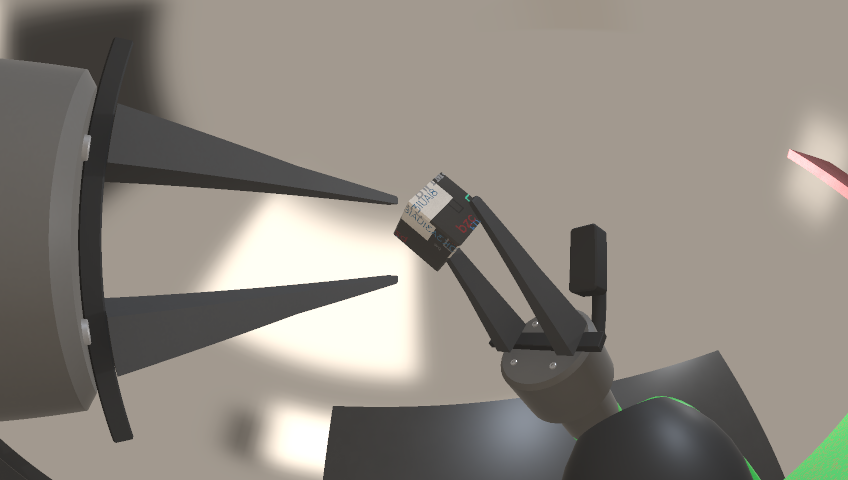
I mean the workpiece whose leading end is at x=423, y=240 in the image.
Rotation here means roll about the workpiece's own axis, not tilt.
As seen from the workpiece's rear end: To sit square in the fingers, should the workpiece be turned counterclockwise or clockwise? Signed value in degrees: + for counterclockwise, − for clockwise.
22

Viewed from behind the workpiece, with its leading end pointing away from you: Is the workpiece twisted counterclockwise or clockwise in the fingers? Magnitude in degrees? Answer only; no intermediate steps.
Clockwise, 22°

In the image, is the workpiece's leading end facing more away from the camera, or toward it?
Toward
